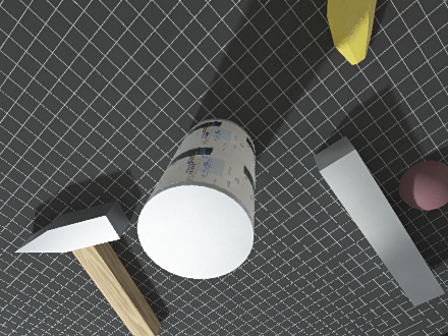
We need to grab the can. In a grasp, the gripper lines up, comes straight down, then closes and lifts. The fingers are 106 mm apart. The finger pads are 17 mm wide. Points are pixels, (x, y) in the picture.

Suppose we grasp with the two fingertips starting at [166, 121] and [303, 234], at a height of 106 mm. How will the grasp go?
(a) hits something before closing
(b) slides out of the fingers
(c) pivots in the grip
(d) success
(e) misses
b
